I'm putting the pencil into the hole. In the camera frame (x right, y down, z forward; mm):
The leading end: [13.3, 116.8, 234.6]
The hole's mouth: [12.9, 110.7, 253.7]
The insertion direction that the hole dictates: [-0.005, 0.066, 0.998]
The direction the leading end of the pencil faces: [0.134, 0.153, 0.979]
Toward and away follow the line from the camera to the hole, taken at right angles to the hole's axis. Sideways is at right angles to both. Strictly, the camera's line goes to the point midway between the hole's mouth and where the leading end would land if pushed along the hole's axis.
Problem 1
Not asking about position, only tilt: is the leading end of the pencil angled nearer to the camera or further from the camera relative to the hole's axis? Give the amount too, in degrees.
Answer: further, 6°
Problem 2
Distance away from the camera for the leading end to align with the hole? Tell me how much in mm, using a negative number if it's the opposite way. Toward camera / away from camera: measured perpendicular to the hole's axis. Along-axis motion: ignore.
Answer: -7
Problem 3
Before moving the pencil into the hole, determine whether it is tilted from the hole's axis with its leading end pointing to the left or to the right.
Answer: right
